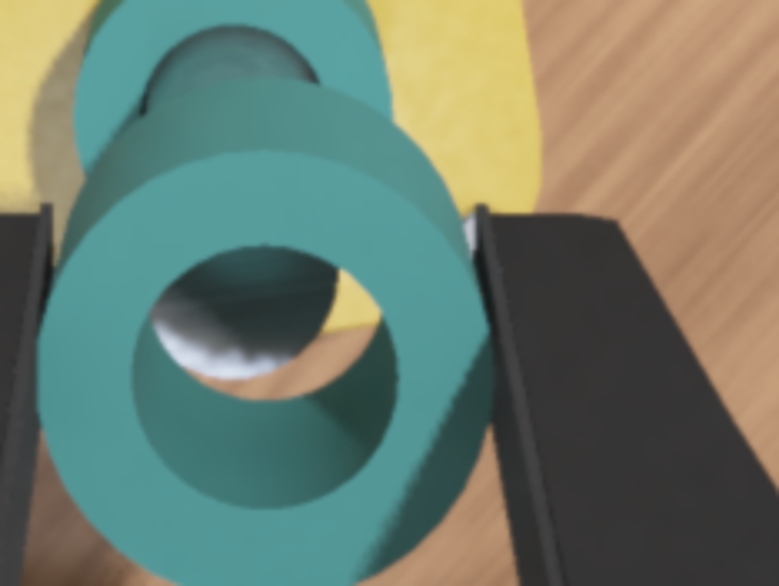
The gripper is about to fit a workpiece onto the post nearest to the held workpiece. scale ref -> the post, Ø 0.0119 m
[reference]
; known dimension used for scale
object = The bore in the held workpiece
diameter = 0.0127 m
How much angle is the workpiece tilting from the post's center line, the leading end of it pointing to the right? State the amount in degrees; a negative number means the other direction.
1
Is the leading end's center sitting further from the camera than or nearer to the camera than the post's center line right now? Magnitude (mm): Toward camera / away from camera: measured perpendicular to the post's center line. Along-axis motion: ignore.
2.7 mm nearer
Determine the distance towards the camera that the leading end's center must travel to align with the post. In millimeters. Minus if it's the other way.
-2.7
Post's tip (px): [233, 273]
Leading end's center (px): [264, 280]
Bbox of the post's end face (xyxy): [127, 168, 339, 378]
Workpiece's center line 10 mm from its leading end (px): [264, 361]
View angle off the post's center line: 21°
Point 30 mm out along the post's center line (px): [232, 545]
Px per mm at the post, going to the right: 17.9
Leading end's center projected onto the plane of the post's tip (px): [263, 224]
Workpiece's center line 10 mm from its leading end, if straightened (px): [267, 362]
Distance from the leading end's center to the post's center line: 3.2 mm
